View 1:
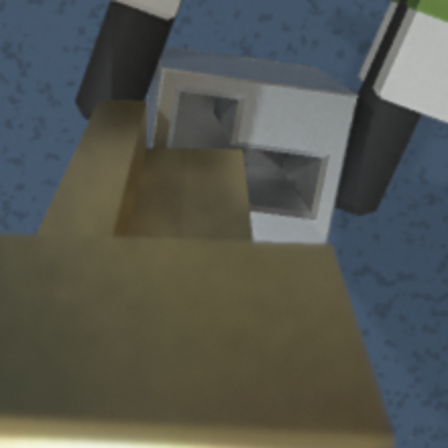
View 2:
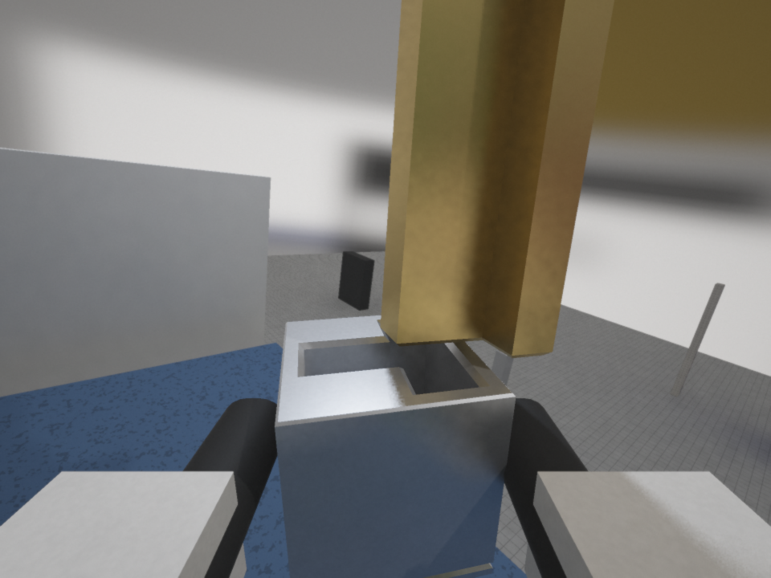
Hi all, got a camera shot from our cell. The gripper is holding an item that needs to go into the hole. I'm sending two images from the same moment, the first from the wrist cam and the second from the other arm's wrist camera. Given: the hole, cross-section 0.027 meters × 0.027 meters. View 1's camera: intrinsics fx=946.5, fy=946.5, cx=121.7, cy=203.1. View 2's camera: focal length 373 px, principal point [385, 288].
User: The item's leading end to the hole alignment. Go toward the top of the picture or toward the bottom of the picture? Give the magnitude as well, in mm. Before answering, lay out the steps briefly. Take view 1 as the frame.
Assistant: Leading end at [170, 168], hole at [243, 176]
Gap along the axis ≈ 1.9 mm
Pushed straight in, it lands at [169, 166]
Its miss has a component of 10.5 px toward the top of the picture
Scale that way ≈ 5.43 px/mm
Offset = 10.5 / 5.43 = 1.9 mm
So: Down, 1.9 mm
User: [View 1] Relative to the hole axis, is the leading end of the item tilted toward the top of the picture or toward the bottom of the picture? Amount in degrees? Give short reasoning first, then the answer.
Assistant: Leading end at [170, 168]
50 mm back along its center line: [155, 286]
If it were straight, that would be at [189, 262]
The difference has a component of 24.9 px toward the bottom of the picture
At about 7.45 px/mm, that's 24.9 / 7.45 = 3.3 mm
Its tail end leans asin(3.3 / 50) = 4° that way, so its leading end points toward the top of the picture
So: Up, 4°
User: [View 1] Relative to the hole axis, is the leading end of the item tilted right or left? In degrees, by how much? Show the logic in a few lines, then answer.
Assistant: Leading end at [170, 168]
50 mm back along its center line: [155, 286]
If it were straight, that would be at [189, 262]
The difference has a component of 33.4 px left
At about 7.91 px/mm, that's 33.4 / 7.91 = 4.2 mm
Its tail end leans asin(4.2 / 50) = 5° that way, so its leading end points right
So: Right, 5°
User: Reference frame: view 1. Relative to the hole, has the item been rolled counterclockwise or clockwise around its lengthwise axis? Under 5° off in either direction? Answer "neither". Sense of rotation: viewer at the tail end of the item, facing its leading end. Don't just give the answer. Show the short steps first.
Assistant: Across its leading end, its midline runs from [105, 167] to [235, 170]
Matched to the hole, that would run from [105, 158] to [234, 178]
So it's rolled about 8° counterclockwise
So: Counterclockwise
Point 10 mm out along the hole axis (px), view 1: [250, 191]
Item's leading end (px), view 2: [449, 335]
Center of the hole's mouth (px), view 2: [379, 351]
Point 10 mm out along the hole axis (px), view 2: [379, 299]
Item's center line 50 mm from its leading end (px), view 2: [482, 36]
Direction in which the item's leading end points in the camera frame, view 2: [-0.06, 0.97, 0.22]
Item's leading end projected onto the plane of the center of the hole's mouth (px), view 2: [449, 344]
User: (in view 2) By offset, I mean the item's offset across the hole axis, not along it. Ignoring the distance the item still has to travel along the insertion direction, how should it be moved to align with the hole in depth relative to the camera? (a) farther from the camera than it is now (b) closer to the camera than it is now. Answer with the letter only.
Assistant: b
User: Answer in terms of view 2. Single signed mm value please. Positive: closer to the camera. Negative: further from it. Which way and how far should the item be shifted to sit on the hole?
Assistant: 3.9
